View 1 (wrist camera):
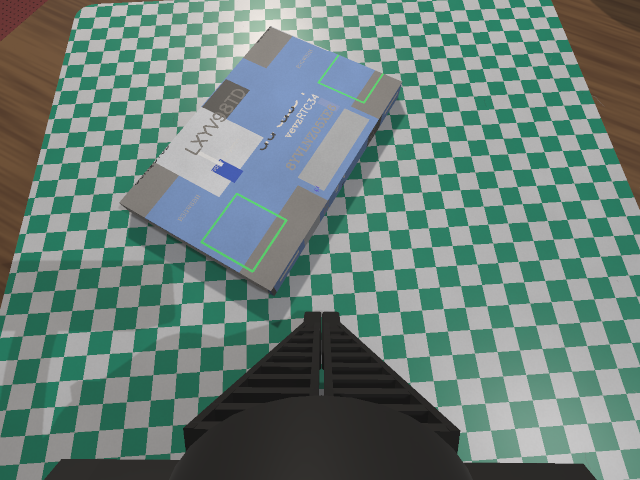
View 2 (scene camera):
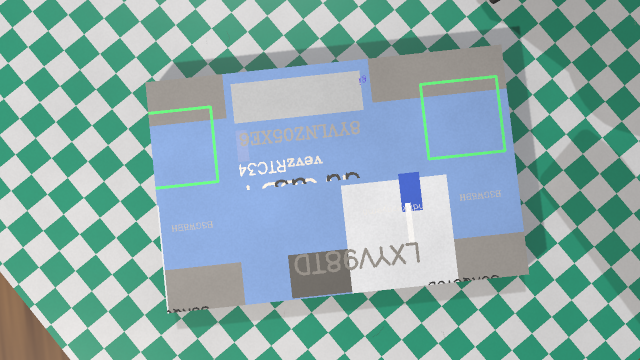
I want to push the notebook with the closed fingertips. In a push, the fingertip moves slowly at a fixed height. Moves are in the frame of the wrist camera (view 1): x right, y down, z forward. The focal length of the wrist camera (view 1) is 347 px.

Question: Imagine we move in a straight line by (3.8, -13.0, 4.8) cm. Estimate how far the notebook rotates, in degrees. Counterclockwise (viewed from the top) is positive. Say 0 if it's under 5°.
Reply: 10

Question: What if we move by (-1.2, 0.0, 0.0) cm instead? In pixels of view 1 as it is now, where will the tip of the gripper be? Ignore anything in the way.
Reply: (292, 319)

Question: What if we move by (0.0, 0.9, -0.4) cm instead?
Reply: (321, 343)
